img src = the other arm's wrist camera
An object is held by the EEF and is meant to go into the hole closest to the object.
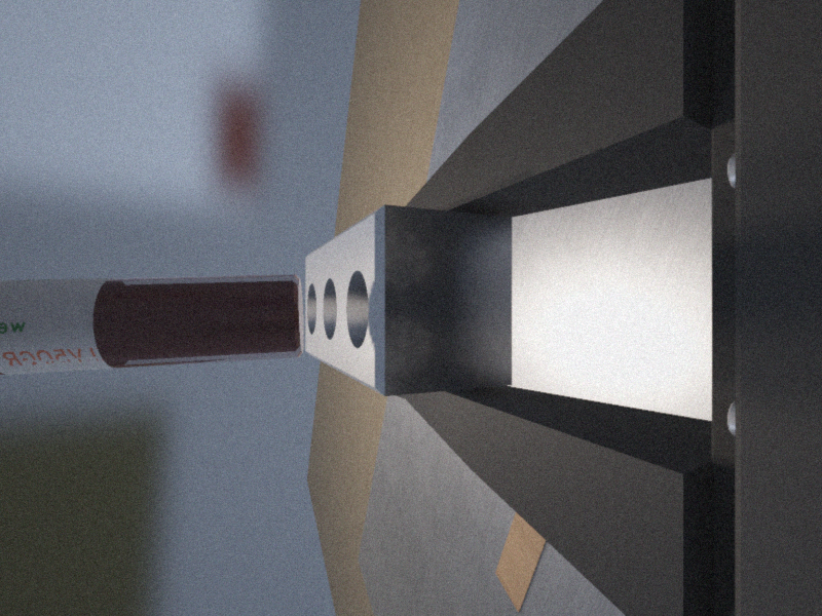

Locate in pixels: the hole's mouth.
[356, 309]
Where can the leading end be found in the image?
[301, 315]
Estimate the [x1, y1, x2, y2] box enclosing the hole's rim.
[346, 270, 368, 348]
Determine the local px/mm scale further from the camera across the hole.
1.0
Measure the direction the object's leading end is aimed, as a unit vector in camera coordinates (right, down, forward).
[0.98, -0.04, 0.19]
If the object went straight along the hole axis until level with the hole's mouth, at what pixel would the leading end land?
[360, 315]
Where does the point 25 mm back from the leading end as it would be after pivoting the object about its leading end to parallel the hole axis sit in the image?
[189, 316]
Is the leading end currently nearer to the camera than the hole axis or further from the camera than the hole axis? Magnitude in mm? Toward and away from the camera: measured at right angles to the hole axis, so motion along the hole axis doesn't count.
3.7 mm nearer
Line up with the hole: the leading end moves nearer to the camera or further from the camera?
Further
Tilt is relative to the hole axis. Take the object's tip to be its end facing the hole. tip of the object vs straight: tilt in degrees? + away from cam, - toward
-12°
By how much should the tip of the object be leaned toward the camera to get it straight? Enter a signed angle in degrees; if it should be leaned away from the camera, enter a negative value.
-12°
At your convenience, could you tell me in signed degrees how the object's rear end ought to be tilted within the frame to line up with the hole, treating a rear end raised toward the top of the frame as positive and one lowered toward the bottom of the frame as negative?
+2°
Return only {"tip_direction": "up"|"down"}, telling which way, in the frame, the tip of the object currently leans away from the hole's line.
{"tip_direction": "up"}
